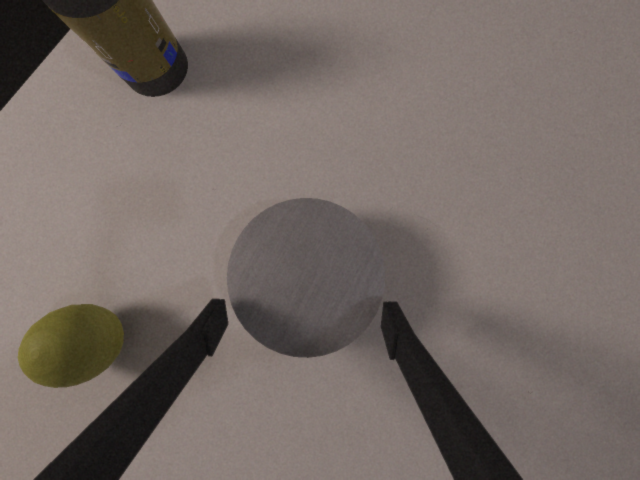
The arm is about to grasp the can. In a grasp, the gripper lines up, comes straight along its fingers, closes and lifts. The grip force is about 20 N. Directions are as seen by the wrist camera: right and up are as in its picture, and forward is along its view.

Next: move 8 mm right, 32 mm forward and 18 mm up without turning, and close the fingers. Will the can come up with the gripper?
No

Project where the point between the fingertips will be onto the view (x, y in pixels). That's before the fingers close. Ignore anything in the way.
(320, 271)

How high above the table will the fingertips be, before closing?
10 mm

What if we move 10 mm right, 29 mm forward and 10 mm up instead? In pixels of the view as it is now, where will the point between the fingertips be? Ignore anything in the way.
(323, 284)

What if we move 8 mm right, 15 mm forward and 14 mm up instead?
(319, 281)
